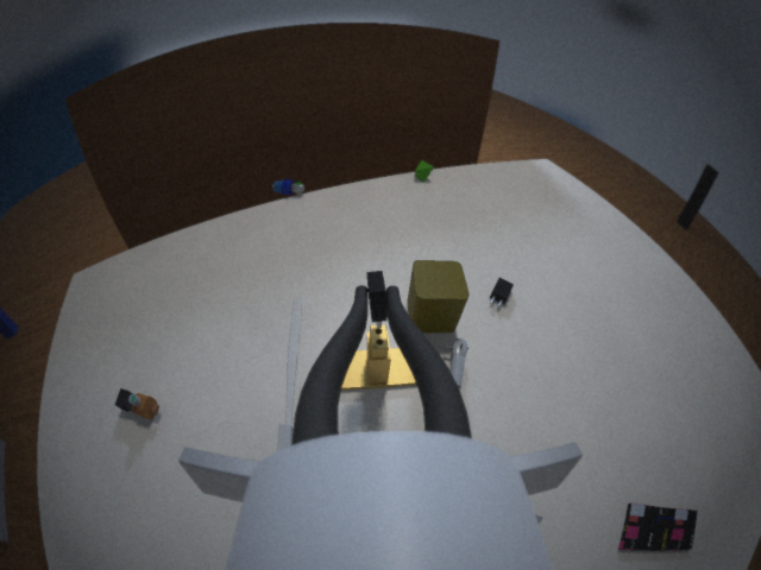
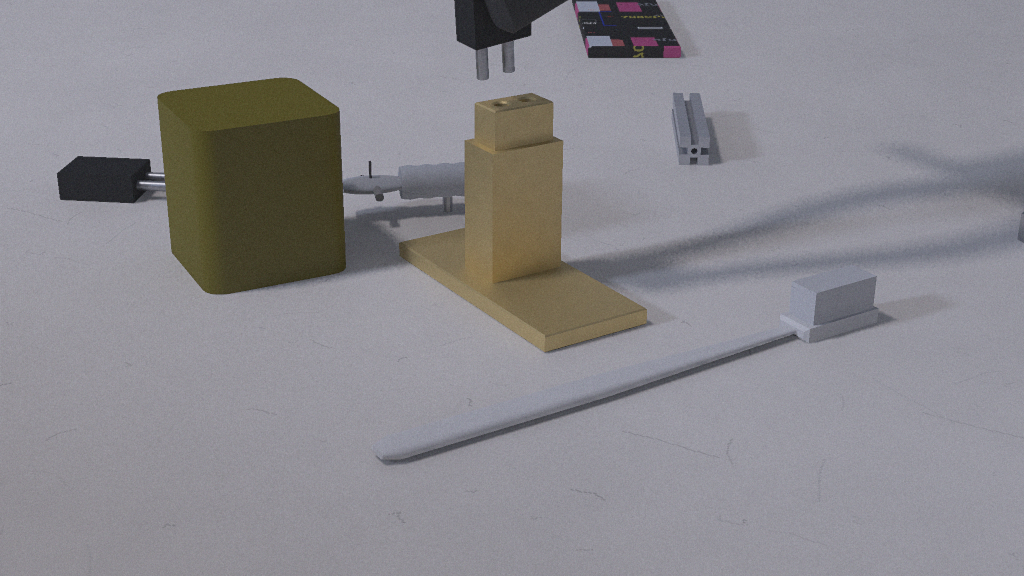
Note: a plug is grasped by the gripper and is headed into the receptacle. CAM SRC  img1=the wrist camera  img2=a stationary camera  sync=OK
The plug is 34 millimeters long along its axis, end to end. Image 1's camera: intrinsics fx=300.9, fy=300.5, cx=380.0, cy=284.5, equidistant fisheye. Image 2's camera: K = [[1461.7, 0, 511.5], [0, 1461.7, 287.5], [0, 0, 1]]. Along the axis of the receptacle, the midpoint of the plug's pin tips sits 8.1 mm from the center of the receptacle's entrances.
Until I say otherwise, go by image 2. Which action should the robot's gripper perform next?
Tilt the plug's top 2.6° right and 5.9° away from the camera, pivoting on its bottom. Move the plug 4.8 mm right and 3.2 mm away from the camera. Then slide it straight in.
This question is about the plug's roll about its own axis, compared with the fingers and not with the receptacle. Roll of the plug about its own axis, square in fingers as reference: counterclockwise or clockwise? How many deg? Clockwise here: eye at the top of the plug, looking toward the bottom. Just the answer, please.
5.5° counterclockwise
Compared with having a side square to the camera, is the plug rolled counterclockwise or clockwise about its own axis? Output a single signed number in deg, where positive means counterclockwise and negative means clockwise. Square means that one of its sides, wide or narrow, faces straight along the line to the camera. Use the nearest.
32.7
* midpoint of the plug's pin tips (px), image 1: [378, 321]
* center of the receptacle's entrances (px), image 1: [379, 336]
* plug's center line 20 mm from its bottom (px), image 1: [377, 299]
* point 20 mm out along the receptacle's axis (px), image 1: [380, 318]
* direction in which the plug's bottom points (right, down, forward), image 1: [0.04, 0.73, 0.68]
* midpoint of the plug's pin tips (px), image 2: [495, 74]
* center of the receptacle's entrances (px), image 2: [514, 101]
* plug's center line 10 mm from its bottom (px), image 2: [494, 37]
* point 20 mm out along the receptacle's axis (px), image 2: [514, 26]
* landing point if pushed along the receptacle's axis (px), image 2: [495, 104]
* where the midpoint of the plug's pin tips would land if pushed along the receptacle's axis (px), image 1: [378, 329]
